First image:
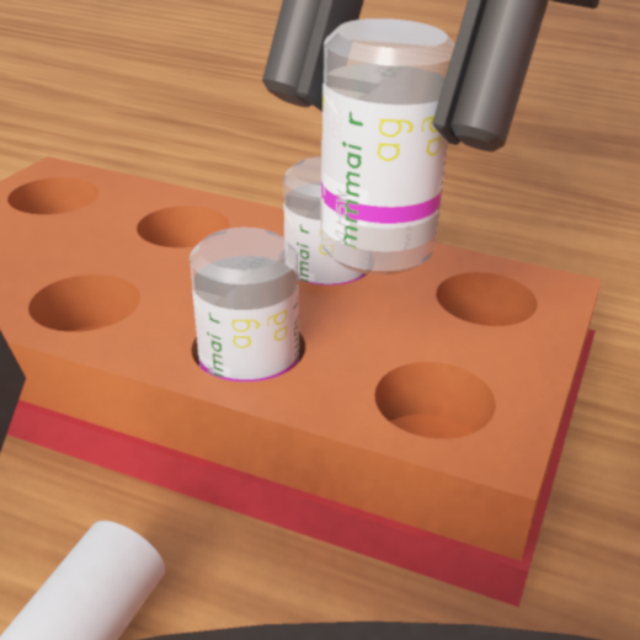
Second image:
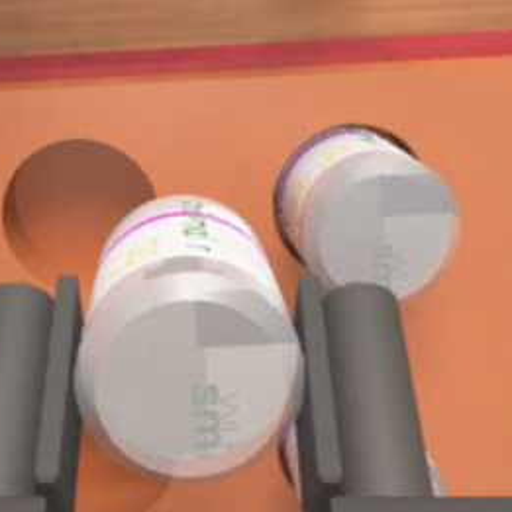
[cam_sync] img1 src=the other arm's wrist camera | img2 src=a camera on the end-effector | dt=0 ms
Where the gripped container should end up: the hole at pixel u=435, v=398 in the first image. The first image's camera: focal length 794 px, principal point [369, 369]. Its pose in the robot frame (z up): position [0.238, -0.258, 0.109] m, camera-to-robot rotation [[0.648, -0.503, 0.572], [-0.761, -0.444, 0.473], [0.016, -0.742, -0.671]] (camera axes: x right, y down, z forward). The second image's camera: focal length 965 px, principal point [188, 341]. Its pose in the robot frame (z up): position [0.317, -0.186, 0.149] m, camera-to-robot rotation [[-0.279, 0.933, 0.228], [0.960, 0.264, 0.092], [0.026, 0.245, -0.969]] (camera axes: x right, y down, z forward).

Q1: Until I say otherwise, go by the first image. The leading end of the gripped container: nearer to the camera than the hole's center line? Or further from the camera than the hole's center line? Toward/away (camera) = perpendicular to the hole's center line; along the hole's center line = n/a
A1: further
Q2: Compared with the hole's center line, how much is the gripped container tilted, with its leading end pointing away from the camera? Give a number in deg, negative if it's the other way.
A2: 0
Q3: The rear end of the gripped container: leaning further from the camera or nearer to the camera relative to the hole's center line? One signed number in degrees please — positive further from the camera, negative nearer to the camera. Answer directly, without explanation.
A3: 0
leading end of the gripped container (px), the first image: [377, 251]
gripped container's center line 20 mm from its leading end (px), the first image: [384, 151]
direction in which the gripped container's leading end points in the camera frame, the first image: [-0.06, 0.80, 0.60]
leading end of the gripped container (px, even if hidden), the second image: [182, 274]
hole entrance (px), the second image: [81, 218]
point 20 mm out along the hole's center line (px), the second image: [70, 248]
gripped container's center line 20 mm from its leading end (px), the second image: [186, 322]
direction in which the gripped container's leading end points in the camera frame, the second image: [-0.02, -0.34, 0.94]
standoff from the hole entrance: 29.7 mm
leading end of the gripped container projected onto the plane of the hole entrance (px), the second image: [177, 225]
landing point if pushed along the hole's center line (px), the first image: [369, 373]
